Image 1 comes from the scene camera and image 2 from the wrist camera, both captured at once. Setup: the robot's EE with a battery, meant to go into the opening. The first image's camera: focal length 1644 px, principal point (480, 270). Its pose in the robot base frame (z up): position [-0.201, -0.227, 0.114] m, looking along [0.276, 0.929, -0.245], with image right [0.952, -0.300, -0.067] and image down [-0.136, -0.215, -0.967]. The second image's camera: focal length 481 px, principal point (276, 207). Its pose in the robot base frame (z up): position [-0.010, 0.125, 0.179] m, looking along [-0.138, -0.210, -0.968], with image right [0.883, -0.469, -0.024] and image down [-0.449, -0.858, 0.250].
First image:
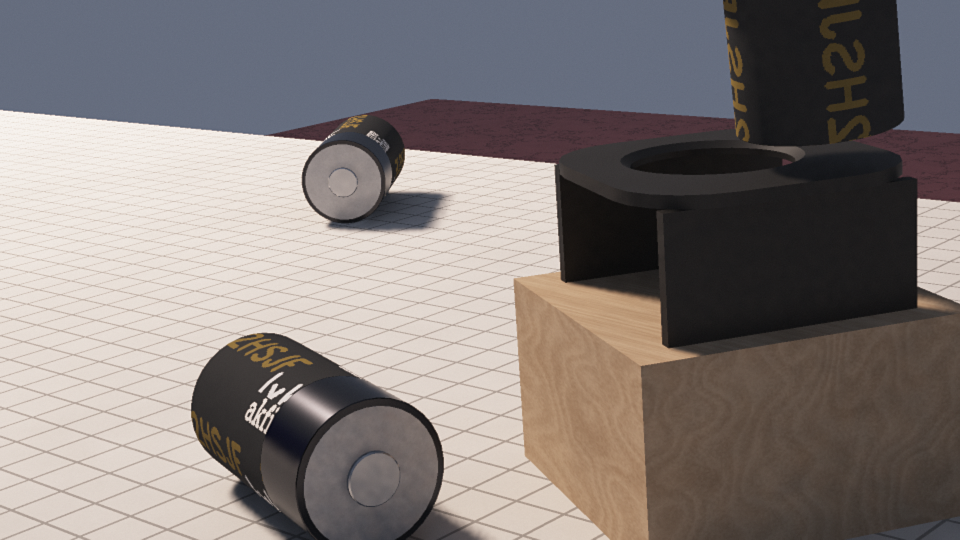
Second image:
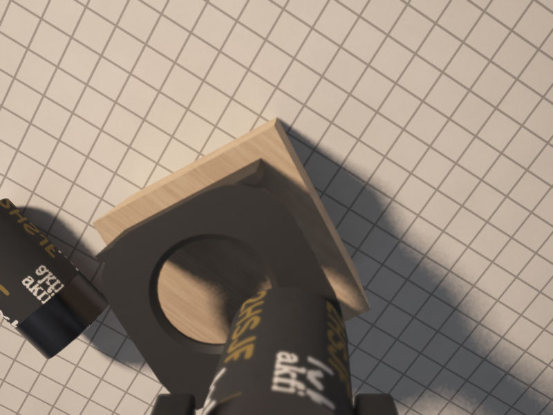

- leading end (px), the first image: (819, 126)
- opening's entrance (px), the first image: (711, 156)
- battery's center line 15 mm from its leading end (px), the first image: (813, 52)
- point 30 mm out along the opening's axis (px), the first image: (707, 11)
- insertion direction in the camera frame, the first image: [0.07, 0.97, 0.24]
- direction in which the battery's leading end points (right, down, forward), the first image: [0.14, 0.95, 0.28]
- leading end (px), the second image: (288, 339)
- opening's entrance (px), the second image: (213, 296)
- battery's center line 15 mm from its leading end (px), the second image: (284, 372)
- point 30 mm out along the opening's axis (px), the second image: (193, 351)
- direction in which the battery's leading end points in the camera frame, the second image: [0.09, -0.30, 0.95]
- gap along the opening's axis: 7 mm
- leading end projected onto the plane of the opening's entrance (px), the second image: (288, 326)
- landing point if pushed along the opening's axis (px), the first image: (820, 161)
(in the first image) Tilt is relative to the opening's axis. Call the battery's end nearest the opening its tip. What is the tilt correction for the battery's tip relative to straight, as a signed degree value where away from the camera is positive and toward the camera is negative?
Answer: -3°
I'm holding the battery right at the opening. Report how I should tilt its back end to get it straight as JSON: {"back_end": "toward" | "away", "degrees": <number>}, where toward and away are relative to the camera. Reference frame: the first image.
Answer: {"back_end": "away", "degrees": 3}
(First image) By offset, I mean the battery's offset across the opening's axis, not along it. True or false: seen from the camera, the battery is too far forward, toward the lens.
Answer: True
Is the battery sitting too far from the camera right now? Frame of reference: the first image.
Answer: No
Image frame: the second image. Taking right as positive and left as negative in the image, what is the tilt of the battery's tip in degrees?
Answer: 3°
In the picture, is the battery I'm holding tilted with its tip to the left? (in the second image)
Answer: No
